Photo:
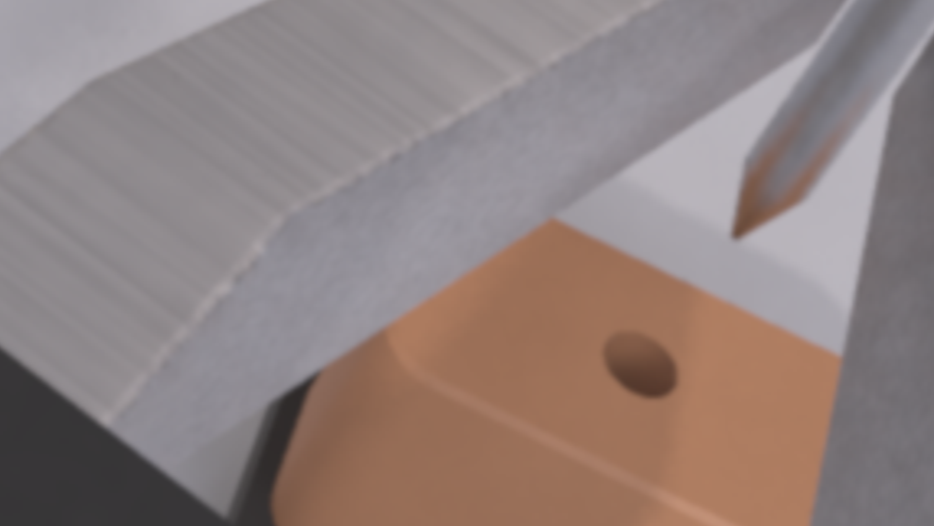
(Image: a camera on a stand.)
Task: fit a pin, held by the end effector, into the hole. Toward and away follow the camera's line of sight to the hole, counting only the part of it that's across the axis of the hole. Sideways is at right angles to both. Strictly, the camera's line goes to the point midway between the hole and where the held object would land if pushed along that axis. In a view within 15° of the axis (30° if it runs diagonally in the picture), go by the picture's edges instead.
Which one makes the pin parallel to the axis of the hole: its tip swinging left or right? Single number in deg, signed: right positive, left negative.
-1
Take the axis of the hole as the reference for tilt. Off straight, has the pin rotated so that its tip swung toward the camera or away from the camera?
Away from the camera
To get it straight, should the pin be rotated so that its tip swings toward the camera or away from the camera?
Toward the camera
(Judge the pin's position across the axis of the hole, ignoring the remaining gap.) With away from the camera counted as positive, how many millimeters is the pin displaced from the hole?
2.7 mm
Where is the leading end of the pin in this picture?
(735, 236)
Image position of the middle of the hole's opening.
(640, 364)
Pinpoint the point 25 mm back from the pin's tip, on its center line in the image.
(876, 35)
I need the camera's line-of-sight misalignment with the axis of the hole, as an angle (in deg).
44°
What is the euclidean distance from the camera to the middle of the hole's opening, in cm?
27.0 cm
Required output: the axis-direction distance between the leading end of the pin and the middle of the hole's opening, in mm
14.9 mm
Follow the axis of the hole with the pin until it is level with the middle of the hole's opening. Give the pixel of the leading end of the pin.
(655, 345)
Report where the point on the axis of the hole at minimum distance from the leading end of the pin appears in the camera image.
(720, 255)
